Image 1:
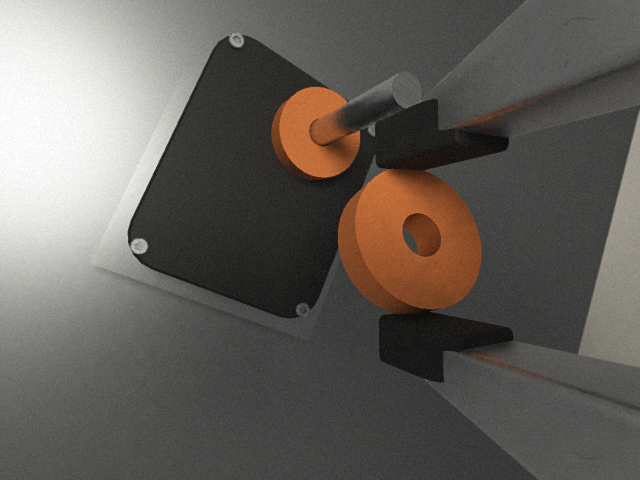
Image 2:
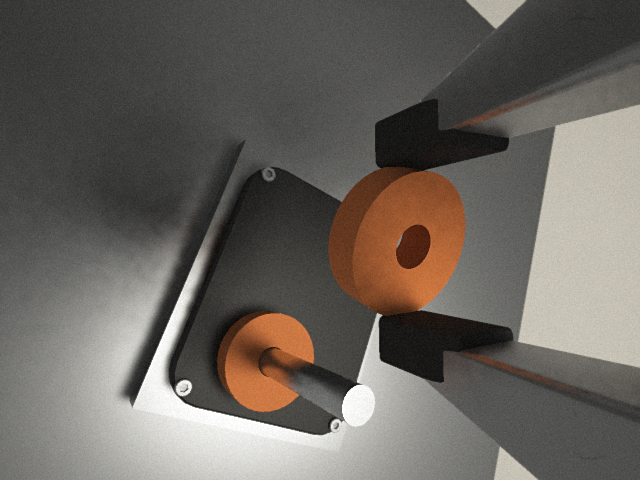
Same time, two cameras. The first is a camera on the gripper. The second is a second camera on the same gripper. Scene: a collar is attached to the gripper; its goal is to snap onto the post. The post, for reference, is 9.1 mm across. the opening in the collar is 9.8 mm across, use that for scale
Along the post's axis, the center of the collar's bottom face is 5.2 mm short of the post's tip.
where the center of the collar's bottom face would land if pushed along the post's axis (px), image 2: (372, 237)
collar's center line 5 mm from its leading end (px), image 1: (411, 239)
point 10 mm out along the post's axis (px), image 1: (434, 76)
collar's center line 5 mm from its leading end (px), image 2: (401, 242)
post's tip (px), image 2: (358, 405)

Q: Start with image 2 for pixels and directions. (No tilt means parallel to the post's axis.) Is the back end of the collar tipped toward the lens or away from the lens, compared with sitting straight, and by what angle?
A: Away from the lens, 7.0°

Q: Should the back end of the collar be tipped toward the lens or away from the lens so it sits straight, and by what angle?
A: Toward the lens, 7.0°
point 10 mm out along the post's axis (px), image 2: (387, 419)
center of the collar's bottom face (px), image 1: (399, 246)
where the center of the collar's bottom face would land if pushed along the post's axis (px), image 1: (386, 245)
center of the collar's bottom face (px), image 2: (386, 236)

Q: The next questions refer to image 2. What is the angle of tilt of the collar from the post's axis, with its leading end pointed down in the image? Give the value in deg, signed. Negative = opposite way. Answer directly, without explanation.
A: -17.5

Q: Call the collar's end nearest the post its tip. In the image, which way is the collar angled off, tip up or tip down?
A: Tip up
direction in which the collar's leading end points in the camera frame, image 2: [-0.52, -0.27, 0.81]
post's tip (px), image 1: (407, 90)
